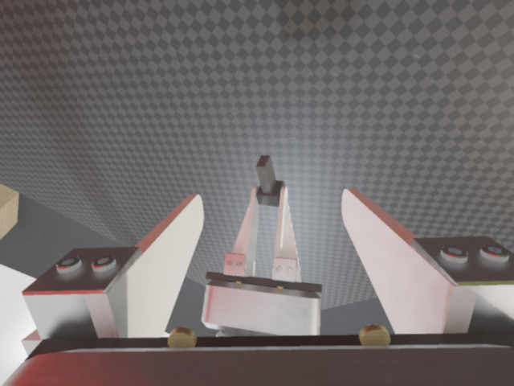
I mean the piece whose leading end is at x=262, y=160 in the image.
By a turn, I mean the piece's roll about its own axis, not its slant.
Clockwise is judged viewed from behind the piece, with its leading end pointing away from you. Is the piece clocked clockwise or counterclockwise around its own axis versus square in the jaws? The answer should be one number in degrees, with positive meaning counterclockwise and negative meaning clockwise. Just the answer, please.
8
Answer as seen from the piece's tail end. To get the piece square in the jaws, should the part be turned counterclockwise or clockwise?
Clockwise
